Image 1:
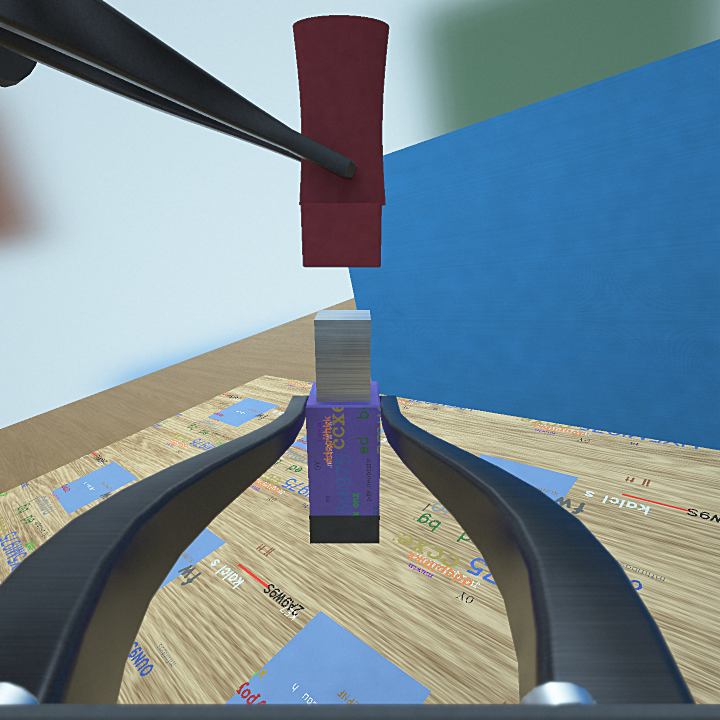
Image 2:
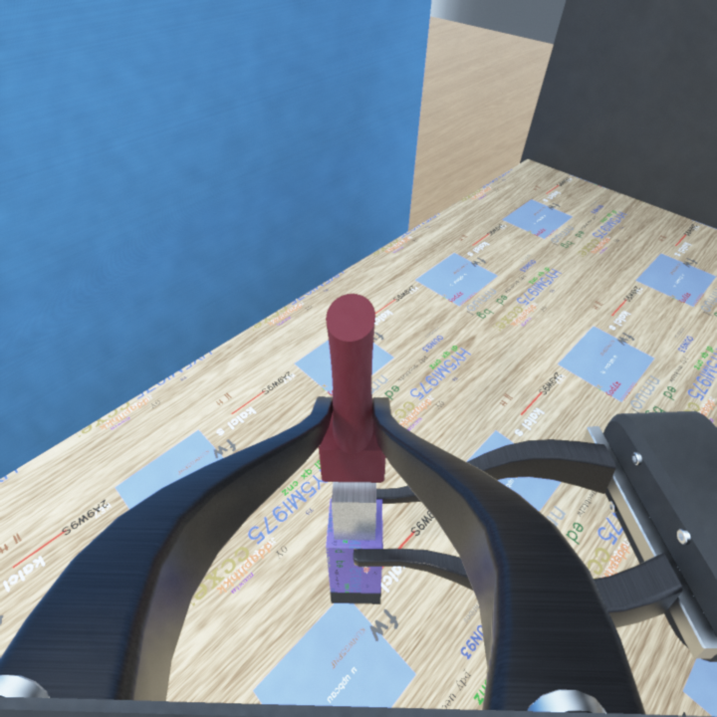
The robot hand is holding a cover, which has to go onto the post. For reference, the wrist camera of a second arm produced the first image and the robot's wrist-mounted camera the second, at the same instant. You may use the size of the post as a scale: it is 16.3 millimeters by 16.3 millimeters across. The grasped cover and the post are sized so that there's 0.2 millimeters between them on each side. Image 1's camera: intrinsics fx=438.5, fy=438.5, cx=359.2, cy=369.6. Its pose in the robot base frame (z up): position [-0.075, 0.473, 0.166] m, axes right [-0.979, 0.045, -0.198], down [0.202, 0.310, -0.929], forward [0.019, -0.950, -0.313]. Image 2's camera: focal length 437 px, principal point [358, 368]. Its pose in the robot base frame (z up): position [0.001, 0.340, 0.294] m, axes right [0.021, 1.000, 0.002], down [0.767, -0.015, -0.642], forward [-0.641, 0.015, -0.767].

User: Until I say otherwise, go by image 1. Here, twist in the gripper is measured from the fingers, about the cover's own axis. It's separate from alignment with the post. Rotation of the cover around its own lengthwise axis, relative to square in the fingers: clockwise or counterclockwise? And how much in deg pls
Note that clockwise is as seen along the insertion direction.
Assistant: 0 degrees
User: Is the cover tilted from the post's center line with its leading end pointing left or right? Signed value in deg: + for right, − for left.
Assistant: 0
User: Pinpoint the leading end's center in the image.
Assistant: [342, 264]
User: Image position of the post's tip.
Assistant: [343, 314]
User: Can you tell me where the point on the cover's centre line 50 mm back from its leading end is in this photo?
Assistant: [341, 66]
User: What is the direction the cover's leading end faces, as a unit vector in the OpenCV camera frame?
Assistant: [0.00, 0.95, 0.30]
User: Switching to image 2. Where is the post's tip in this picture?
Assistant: [354, 483]
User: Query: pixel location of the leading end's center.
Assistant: [353, 457]
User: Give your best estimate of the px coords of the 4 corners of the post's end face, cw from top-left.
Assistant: [334, 466], [376, 466], [376, 502], [331, 502]
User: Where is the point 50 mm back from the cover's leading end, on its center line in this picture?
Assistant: [351, 341]
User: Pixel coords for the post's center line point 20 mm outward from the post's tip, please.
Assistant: [353, 448]
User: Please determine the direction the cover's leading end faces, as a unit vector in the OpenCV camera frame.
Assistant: [0.01, 0.78, 0.62]
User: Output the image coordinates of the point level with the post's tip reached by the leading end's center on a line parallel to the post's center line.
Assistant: [354, 483]
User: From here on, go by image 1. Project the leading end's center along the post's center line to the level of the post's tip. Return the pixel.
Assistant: [343, 314]
